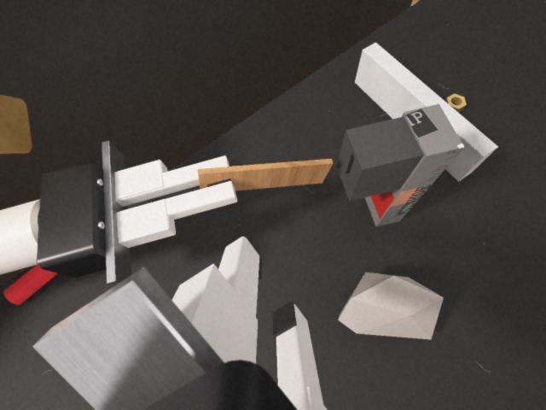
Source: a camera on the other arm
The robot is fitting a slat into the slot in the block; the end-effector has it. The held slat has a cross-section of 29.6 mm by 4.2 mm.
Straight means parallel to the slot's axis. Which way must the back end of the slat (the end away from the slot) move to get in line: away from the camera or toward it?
Away from the camera
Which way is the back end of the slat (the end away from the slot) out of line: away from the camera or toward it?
Toward it
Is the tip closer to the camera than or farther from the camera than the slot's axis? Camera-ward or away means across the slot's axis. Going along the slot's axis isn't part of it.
Farther
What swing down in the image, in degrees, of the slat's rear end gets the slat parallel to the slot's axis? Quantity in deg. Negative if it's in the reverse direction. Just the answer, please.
8
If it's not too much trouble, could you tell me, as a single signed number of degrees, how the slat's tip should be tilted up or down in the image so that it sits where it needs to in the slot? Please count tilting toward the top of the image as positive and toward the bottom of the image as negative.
+8°
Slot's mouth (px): (349, 166)
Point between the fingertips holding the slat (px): (231, 178)
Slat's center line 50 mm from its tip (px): (264, 176)
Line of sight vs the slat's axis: 69°
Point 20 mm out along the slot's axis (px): (322, 173)
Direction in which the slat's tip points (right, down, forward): [0.98, -0.10, 0.18]
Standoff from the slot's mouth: 11.2 mm
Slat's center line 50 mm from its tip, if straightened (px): (264, 186)
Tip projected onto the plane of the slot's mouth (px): (340, 168)
